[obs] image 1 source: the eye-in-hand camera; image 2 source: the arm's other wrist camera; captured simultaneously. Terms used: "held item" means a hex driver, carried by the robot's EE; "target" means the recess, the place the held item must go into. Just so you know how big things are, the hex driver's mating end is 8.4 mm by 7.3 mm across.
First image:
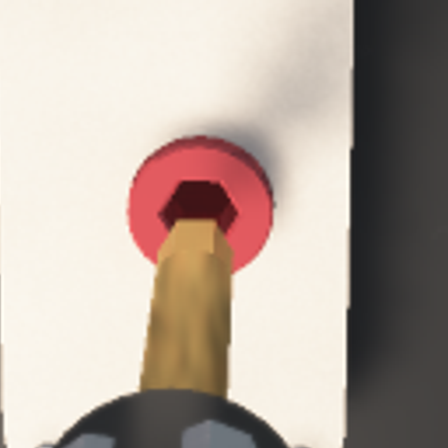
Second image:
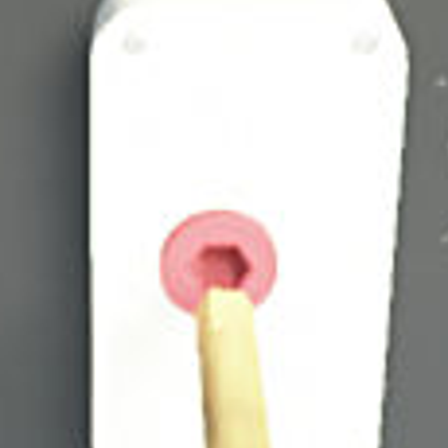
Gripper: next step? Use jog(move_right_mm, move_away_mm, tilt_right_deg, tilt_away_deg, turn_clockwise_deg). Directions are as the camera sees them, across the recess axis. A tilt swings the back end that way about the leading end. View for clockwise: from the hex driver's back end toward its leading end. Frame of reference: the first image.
jog(0.0, 0.0, 0, 0, 0)
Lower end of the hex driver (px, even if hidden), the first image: (196, 249)
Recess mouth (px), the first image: (200, 214)
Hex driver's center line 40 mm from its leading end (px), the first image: (181, 417)
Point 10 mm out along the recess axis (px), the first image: (196, 246)
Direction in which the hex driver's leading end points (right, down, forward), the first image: [0.01, -0.23, 0.97]
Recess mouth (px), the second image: (219, 271)
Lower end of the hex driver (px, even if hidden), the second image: (224, 312)
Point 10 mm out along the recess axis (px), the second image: (223, 309)
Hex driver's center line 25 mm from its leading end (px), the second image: (235, 425)
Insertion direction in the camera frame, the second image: [0.00, -0.40, 0.92]
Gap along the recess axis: 10.9 mm
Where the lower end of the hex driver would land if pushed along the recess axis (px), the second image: (220, 271)
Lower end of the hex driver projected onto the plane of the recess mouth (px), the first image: (199, 214)
